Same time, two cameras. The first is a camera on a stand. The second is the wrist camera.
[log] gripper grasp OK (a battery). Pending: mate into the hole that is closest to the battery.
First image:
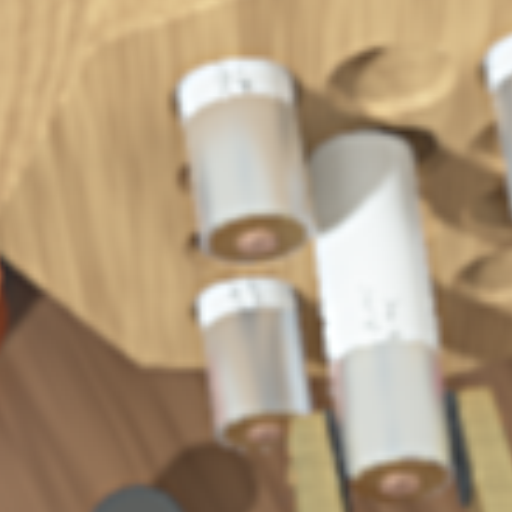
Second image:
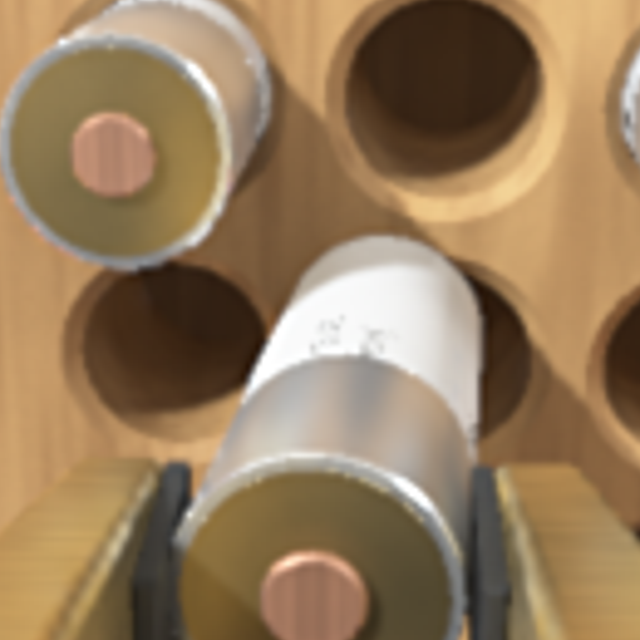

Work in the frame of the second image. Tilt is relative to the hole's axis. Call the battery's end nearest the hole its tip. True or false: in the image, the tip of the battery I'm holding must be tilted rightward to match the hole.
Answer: False

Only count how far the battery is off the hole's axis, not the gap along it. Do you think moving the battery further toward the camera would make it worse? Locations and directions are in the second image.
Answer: Yes

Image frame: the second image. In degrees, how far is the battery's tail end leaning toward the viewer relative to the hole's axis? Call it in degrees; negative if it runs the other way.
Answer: 2

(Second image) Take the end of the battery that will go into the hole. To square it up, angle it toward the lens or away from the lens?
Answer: Toward the lens

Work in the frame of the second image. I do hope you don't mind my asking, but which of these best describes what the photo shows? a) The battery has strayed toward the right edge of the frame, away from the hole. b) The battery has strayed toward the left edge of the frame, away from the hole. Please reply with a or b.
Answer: b

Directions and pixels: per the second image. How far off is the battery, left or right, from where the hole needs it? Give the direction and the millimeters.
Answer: 6.0 mm left
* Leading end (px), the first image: (359, 160)
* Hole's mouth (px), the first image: (386, 158)
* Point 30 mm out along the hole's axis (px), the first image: (408, 292)
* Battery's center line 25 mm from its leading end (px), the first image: (373, 271)
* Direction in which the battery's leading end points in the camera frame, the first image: [-0.12, -0.93, 0.35]
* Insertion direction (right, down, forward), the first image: [-0.16, -0.94, 0.31]
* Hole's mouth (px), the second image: (436, 367)
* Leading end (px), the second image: (383, 330)
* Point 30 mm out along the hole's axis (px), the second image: (435, 470)
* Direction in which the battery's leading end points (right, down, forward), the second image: [0.08, -0.33, 0.94]
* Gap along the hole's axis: 2.6 mm
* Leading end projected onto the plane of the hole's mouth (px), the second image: (384, 323)
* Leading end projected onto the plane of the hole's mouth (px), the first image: (357, 149)

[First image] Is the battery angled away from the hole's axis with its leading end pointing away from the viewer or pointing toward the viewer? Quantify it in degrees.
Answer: Away, 3 deg

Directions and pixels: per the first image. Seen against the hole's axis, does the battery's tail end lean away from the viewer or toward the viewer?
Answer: Toward

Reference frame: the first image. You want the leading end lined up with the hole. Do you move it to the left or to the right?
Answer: Right

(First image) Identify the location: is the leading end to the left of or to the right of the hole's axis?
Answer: Left
